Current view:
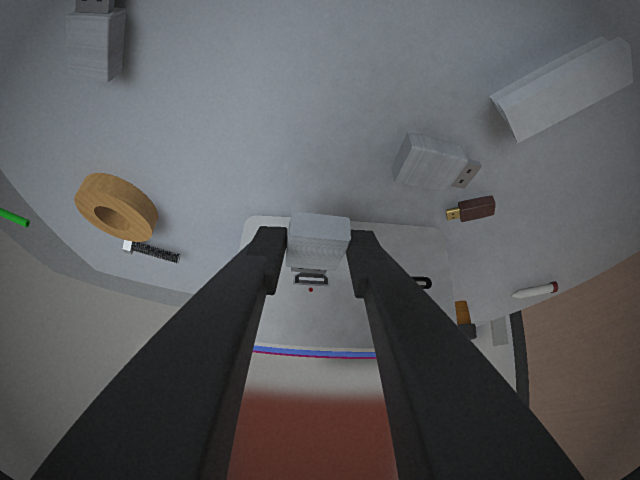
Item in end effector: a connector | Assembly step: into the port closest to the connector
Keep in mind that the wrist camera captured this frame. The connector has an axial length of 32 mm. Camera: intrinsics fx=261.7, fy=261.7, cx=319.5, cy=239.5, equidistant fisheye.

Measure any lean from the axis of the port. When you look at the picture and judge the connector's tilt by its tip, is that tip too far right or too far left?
The tip is too far left.
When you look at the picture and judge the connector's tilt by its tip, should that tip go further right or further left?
The tip should go further right.
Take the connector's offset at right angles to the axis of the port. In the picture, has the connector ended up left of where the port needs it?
Yes
